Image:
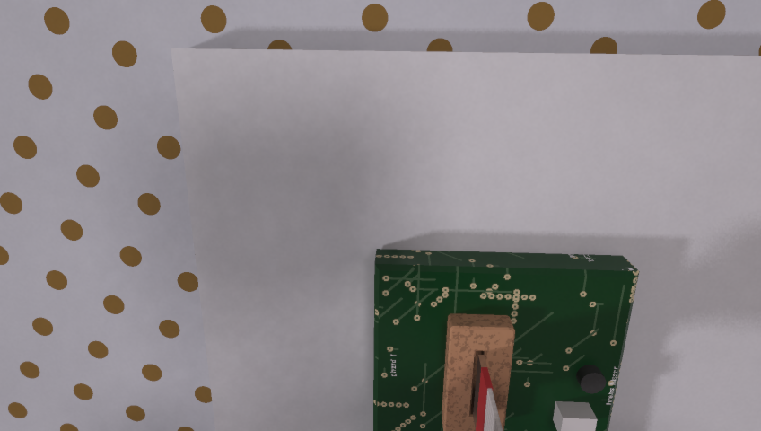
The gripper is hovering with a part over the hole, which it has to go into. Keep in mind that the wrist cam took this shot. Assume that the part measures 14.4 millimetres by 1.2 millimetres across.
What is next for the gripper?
It's lined up and straight, so push it straight in.
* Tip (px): [478, 385]
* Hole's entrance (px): [478, 384]
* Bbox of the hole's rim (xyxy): [470, 351, 485, 415]
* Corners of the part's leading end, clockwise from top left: [478, 354], [484, 354], [478, 415], [472, 415]
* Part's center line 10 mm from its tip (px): [486, 421]
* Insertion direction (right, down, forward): [0.04, -0.32, 0.95]

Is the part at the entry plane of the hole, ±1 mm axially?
Yes
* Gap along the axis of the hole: 0 mm
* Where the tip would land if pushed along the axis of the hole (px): [478, 384]
